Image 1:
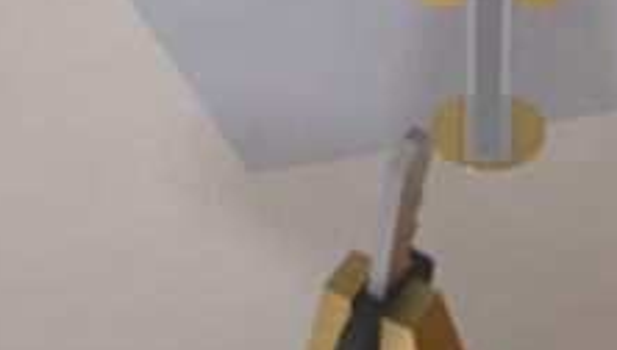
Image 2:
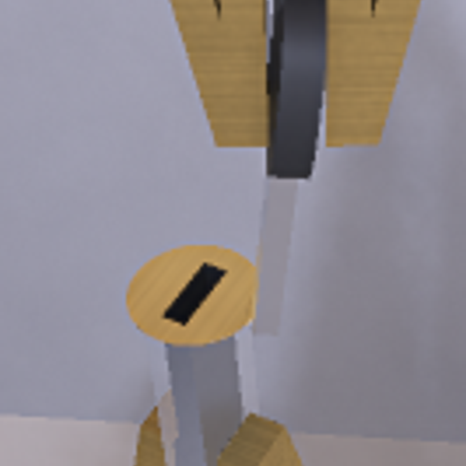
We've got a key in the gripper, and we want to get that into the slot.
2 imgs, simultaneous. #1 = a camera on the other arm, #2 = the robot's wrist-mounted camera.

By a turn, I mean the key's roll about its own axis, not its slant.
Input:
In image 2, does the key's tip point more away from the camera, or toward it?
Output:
away
